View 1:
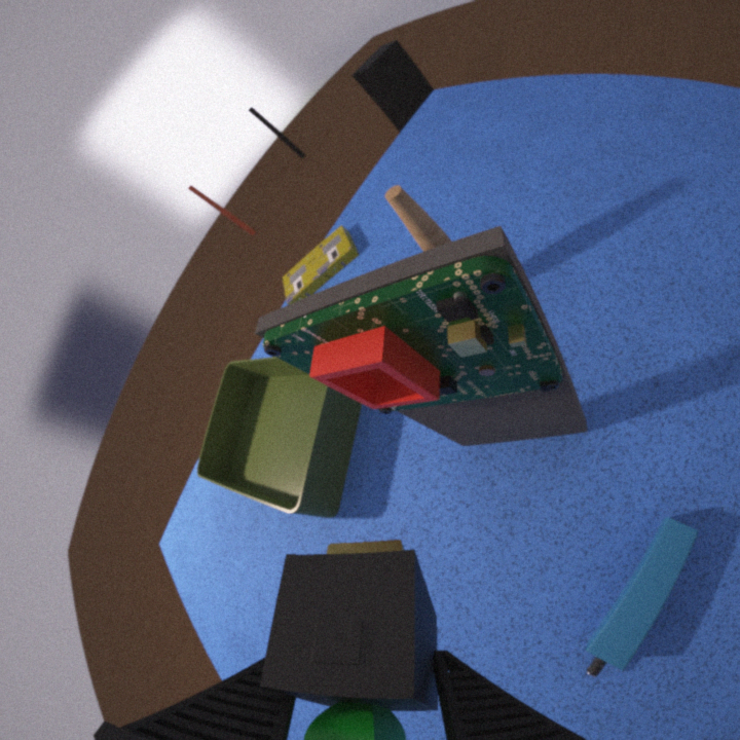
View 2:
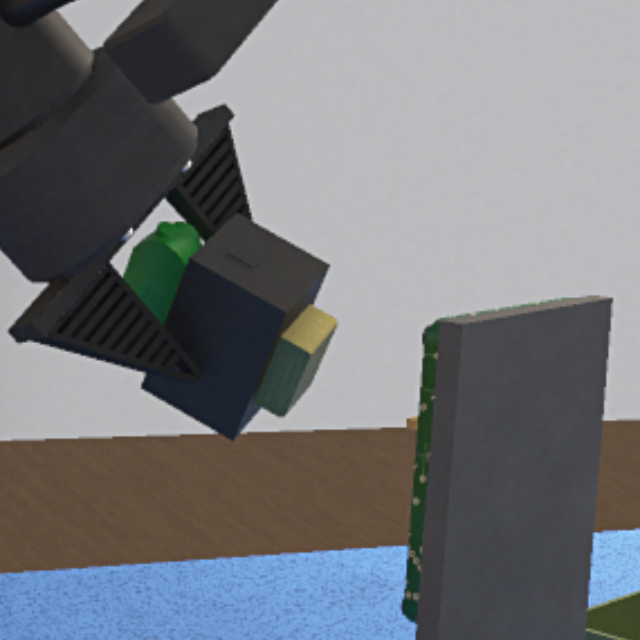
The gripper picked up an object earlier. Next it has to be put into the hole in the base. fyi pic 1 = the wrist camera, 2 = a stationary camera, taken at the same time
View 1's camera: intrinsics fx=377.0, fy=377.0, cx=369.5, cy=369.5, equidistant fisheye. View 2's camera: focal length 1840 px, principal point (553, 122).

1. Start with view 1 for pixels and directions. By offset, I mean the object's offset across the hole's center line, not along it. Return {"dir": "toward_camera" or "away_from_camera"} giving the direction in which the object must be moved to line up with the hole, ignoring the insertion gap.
{"dir": "away_from_camera"}
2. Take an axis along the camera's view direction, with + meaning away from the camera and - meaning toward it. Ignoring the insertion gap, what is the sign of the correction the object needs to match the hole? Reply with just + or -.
+
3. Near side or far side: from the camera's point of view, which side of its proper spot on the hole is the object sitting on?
Near side
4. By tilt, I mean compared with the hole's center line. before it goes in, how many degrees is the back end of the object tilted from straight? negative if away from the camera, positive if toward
+30.9°
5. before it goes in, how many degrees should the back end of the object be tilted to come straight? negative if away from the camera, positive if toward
-30.9°
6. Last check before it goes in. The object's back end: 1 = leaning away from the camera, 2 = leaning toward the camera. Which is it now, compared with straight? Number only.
2
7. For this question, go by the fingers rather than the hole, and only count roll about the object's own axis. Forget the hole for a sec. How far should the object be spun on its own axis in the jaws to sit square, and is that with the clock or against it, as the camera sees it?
18.0 degrees with the clock
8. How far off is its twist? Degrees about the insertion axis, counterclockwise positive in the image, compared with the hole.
-20.5
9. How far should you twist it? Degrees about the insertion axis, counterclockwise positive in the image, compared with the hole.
+20.5
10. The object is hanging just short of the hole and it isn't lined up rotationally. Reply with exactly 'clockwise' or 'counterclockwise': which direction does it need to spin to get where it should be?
counterclockwise
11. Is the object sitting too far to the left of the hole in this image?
No
